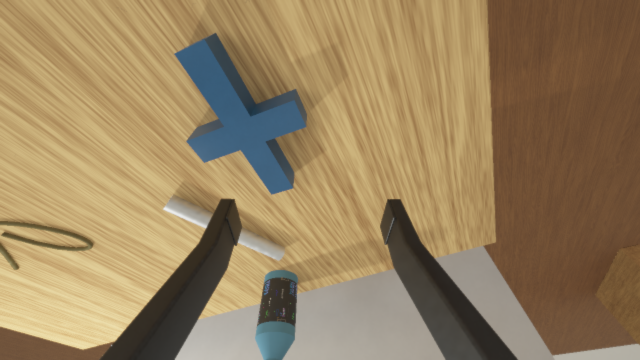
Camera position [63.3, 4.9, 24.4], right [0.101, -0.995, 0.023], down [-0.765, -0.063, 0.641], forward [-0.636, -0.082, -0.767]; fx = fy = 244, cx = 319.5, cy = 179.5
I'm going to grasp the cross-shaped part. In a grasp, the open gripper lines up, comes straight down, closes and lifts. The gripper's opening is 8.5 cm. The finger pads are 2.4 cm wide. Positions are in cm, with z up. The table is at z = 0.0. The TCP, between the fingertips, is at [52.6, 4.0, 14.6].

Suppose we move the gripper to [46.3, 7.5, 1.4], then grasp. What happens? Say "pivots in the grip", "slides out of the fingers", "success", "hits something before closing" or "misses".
success
